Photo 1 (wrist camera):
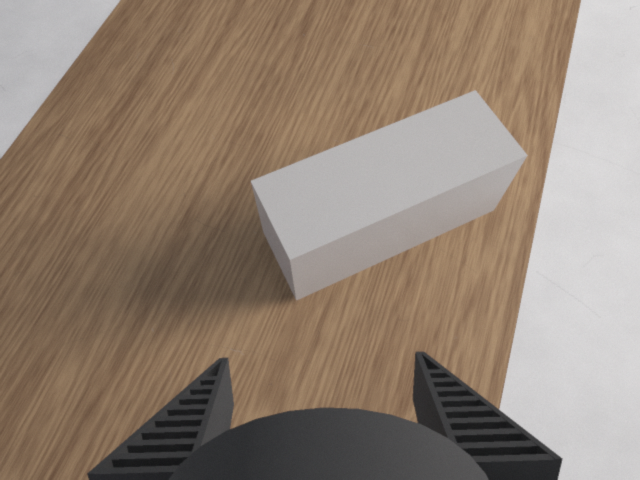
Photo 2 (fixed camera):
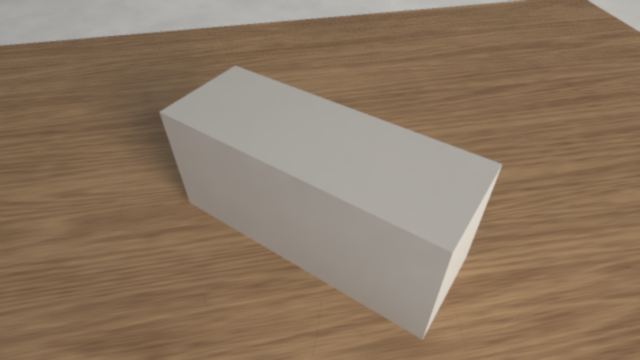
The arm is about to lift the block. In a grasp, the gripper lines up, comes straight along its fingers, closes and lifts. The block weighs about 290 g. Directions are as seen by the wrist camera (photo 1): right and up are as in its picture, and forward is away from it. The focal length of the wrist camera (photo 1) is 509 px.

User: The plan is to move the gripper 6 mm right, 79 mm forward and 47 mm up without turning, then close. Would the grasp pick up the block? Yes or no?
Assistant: No
